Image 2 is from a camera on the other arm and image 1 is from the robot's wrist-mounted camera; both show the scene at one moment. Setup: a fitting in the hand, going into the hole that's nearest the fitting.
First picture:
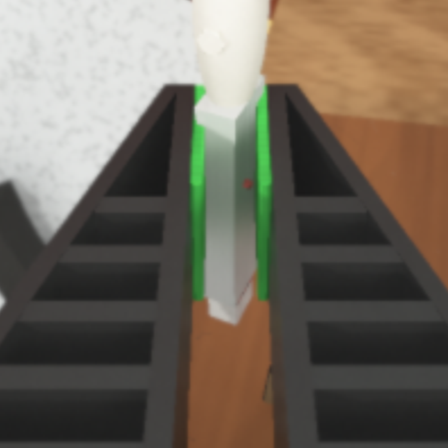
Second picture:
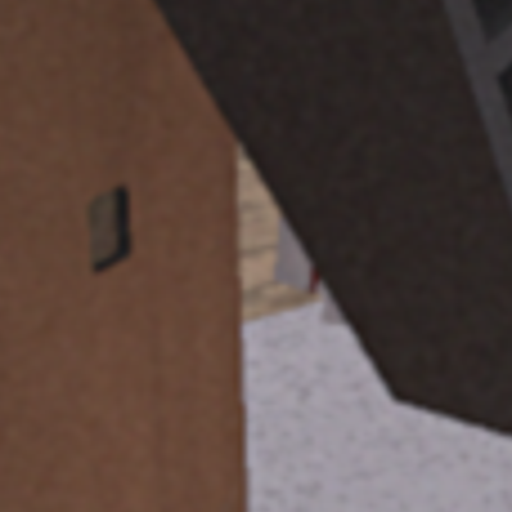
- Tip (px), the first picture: [230, 305]
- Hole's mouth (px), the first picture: [283, 385]
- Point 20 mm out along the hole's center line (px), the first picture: [281, 268]
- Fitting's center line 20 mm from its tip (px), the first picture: [230, 181]
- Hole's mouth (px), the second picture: [110, 229]
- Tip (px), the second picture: [292, 244]
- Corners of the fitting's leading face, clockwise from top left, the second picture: [279, 212], [312, 206], [305, 276], [272, 283]
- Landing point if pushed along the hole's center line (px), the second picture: [169, 214]
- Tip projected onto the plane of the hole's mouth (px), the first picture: [233, 369]
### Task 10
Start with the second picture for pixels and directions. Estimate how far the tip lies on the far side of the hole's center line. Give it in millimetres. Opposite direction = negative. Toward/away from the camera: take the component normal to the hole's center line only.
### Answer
6.5
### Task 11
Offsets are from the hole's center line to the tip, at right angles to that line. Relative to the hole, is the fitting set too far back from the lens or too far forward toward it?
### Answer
Too far back from the lens, 6.5 mm.
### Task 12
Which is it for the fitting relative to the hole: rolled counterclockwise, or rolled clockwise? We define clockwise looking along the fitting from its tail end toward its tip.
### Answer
Clockwise
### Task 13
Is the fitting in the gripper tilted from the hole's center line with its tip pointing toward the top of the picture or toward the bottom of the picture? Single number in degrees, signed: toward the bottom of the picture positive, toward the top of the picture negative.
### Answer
-1
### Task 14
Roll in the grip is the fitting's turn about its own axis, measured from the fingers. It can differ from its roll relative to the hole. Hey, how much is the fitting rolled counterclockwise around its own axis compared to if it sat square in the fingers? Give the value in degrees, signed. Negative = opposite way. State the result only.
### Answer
-24
